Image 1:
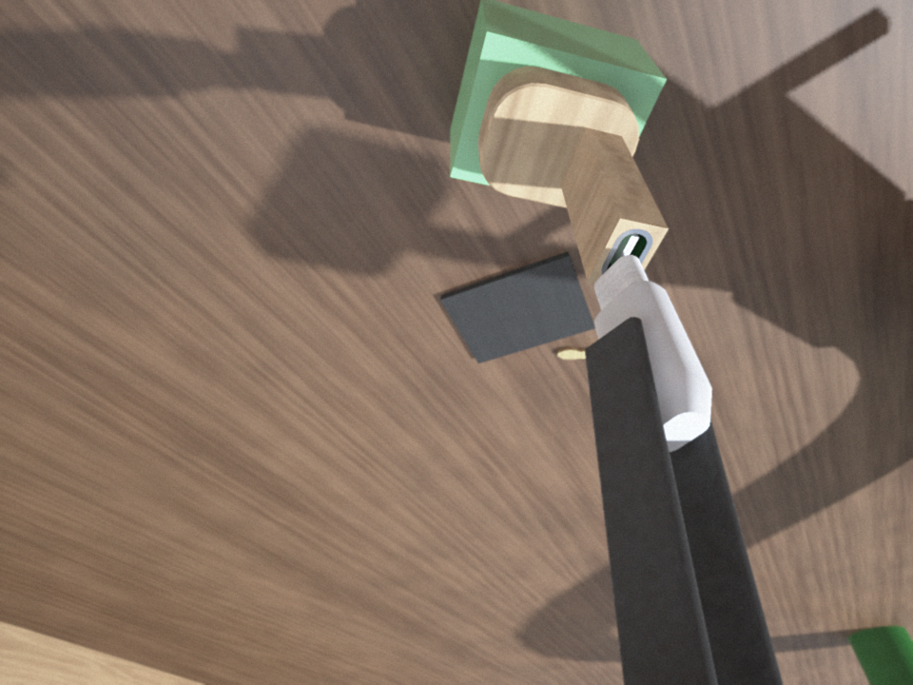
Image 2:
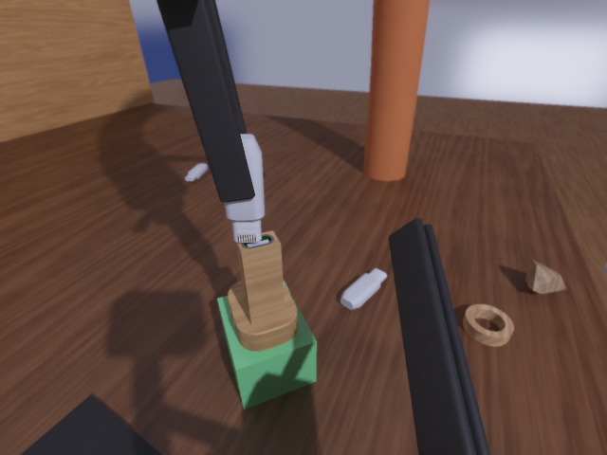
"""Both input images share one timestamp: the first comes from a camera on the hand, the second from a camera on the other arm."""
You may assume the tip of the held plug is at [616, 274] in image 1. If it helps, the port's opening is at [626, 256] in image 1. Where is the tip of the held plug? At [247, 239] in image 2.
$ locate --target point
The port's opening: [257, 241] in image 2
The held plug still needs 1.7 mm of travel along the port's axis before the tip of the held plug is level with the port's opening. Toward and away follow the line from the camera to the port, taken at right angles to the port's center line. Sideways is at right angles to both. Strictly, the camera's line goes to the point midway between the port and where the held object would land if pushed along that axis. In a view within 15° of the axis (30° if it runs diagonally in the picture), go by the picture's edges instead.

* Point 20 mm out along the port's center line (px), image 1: [650, 318]
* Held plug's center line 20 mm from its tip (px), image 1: [640, 336]
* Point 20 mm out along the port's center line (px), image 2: [253, 199]
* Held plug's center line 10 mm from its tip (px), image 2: [246, 218]
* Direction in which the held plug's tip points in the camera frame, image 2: [-0.02, 0.85, 0.53]
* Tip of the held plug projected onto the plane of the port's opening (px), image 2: [248, 242]
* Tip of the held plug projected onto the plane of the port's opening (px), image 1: [614, 270]

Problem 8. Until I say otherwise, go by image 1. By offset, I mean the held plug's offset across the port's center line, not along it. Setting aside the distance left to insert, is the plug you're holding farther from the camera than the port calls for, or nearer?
Farther

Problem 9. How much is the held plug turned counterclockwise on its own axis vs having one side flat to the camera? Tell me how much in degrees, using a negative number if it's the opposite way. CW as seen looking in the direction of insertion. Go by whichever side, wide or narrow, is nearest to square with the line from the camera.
30

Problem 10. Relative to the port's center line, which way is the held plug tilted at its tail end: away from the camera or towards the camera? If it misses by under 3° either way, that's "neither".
neither

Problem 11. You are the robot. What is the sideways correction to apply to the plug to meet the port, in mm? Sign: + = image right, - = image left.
+3.2 mm

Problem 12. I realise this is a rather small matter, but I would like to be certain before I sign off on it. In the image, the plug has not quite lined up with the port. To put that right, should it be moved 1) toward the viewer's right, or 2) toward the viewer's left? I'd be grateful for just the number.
1

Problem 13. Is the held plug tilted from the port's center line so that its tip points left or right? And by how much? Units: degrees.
1° left

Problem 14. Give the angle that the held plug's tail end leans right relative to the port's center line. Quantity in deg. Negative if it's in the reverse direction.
1

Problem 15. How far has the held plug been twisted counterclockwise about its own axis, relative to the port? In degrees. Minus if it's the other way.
-20

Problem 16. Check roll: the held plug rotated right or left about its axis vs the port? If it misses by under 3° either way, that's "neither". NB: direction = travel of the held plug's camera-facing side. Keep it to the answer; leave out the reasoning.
Right
